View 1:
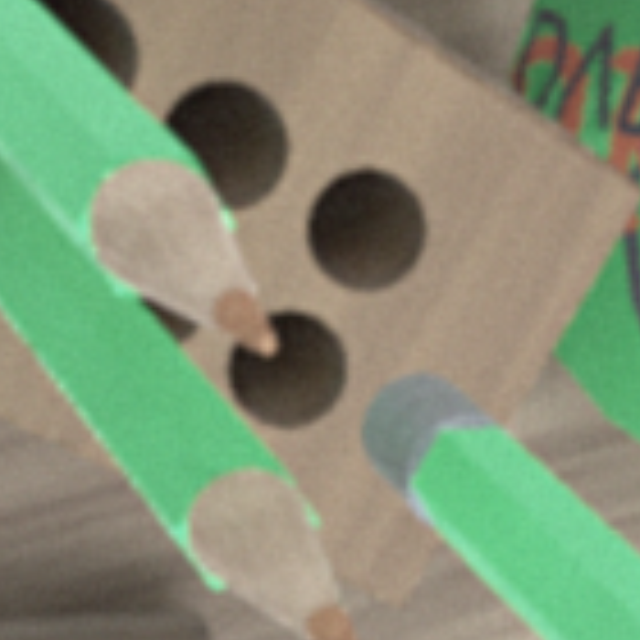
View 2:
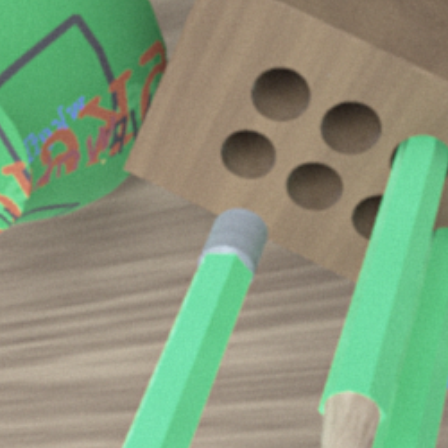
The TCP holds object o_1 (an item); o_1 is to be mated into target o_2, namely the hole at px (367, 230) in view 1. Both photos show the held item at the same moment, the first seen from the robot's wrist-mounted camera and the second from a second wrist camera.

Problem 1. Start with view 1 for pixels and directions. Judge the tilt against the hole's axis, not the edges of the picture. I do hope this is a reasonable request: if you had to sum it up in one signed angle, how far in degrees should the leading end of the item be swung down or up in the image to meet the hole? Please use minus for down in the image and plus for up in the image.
+2°
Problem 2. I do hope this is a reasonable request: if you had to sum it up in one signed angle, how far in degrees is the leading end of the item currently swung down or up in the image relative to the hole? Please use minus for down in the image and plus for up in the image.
-2°
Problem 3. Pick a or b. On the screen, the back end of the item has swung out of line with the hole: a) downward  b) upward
b
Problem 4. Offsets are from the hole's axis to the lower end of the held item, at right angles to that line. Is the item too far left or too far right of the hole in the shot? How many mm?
Left, 8.0 mm
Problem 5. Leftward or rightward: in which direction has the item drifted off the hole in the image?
Leftward
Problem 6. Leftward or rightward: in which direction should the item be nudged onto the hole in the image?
Rightward
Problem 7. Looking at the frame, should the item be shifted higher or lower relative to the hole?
Higher
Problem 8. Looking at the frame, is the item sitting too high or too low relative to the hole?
Too low
